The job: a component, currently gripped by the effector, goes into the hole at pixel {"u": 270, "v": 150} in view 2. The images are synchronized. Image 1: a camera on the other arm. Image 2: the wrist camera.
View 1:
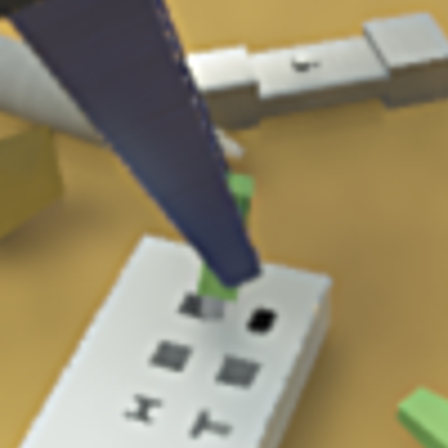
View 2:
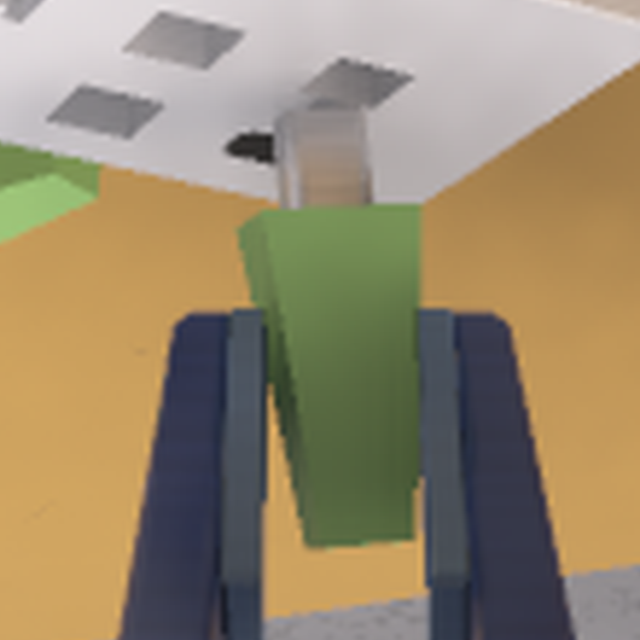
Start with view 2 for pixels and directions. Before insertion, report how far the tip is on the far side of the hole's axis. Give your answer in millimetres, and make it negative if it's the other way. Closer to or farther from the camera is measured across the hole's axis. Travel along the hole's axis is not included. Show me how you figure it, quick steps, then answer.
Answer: View 2: tip at [318, 115], hole at [270, 150]
View 1: tip at [212, 309], hole at [261, 321]
Let g be the gap along the axis, d the offset away from view 2's camera, and s the offset to the right in view 2
s ≈ 3.5 mm
In view 2 it looks -2.4 mm out along the axis: 0.92 g + 0.4 d = -2.4
In view 1 it looks -9.2 mm across the axis (right is positive): 0.99 d - 0.17 s = -9.2
Solving: g = 1.2 mm, d = -8.7 mm
Answer: -8.7

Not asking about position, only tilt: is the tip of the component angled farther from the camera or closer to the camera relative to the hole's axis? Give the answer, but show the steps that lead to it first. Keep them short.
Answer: If it were straight, the component would be seen about 65° from end-on
It's seen about 79° from end-on
Its back end leans 79 - 65 = 14° farther from the camera, so its tip points closer to the camera
Answer: Closer

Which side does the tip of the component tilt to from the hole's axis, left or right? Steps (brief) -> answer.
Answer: Tip at [318, 115]
20 mm back along its center line: [347, 412]
If it were straight, that would be at [321, 400]
The difference has a component of 27.3 px right
At about 15.1 px/mm, that's 27.3 / 15.1 = 1.8 mm
Its back end leans asin(1.8 / 20) = 5° that way, so its tip points left
Answer: Left
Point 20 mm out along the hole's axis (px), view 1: [261, 241]
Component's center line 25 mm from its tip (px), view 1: [237, 199]
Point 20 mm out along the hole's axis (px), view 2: [269, 422]
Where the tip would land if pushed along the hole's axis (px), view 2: [318, 99]
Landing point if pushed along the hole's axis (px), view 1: [212, 314]

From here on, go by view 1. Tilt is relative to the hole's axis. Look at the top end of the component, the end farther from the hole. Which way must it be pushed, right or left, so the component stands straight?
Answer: Left

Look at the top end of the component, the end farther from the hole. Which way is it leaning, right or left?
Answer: Right

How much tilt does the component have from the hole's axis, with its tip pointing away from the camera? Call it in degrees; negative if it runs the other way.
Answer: -7

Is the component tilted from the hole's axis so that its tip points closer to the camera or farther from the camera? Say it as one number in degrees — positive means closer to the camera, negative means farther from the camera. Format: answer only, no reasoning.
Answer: 7
